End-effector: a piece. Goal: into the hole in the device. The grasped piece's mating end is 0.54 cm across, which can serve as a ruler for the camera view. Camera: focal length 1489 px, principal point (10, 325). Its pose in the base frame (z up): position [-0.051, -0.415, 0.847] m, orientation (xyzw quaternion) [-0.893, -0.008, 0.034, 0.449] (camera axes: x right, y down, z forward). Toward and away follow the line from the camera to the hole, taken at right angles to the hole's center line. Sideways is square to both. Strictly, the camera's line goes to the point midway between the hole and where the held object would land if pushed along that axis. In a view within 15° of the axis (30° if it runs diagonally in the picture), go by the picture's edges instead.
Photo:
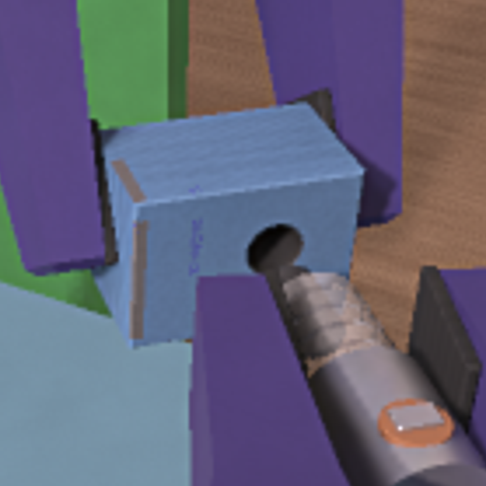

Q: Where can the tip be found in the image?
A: (288, 286)

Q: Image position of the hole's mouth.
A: (274, 250)

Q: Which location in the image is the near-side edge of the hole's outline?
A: (262, 231)

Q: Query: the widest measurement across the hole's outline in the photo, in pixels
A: 58

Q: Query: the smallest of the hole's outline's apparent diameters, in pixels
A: 44

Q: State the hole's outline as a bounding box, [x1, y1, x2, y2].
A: [247, 225, 301, 274]

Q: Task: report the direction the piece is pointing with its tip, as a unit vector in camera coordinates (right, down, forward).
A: [-0.19, -0.58, 0.80]

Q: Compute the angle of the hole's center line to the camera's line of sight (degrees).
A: 40

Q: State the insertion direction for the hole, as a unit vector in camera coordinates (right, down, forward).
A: [-0.23, -0.57, 0.79]

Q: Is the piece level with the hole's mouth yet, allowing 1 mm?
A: No

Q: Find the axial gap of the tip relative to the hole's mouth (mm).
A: 8

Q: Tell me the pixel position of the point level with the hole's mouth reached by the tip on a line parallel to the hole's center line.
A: (258, 242)

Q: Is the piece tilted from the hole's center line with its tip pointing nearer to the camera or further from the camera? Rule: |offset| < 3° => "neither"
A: neither

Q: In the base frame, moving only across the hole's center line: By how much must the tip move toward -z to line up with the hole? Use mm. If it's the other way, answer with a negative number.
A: 1

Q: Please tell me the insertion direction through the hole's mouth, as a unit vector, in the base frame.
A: [-0.27, 0.96, 0.00]

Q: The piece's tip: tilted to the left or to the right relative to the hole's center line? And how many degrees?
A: 2° right

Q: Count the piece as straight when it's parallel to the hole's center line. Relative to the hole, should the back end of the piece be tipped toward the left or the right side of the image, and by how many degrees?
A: Toward the right side, 2 degrees

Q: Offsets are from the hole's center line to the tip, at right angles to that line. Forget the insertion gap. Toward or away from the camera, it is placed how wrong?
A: Too much toward the camera
